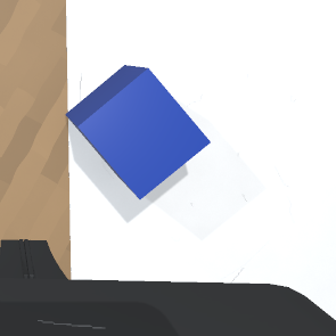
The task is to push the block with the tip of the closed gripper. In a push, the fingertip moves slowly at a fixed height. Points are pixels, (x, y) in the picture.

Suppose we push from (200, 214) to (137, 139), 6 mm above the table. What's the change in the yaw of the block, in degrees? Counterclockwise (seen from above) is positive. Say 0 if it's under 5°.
0
